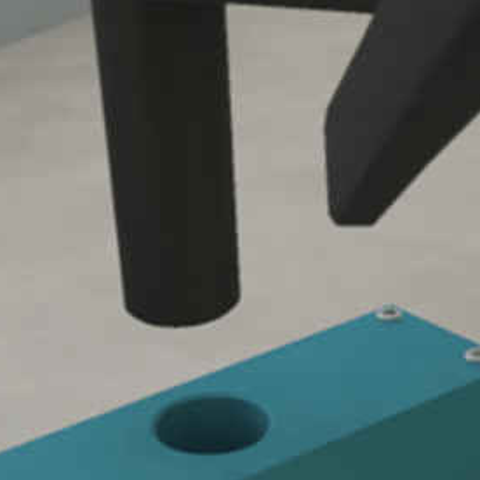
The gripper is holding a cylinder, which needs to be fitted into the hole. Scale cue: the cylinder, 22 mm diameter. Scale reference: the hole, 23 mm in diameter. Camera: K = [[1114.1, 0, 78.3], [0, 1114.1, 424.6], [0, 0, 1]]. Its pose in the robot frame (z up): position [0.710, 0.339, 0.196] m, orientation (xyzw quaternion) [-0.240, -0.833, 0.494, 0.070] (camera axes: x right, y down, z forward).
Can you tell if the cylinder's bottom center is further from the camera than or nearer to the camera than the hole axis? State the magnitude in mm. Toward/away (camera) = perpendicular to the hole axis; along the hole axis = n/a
further, 0.5 mm

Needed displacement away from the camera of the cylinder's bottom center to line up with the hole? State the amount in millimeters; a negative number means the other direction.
-0.5

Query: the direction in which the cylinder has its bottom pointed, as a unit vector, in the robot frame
[0.00, 0.00, -1.00]

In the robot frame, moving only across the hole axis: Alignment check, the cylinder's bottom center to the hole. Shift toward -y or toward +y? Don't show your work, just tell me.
+y

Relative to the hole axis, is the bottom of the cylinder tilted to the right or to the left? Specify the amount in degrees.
0°

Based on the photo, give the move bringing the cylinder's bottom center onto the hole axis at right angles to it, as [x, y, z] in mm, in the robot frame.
[-3.1, 2.5, 0.0]

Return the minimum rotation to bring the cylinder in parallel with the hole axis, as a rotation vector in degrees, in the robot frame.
[0, 0, 0]
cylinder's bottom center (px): [182, 305]
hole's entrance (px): [211, 422]
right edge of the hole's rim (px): [269, 417]
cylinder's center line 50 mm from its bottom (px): [160, 31]
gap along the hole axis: 25.8 mm
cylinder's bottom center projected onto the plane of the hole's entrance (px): [192, 422]
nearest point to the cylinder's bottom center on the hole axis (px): [203, 304]
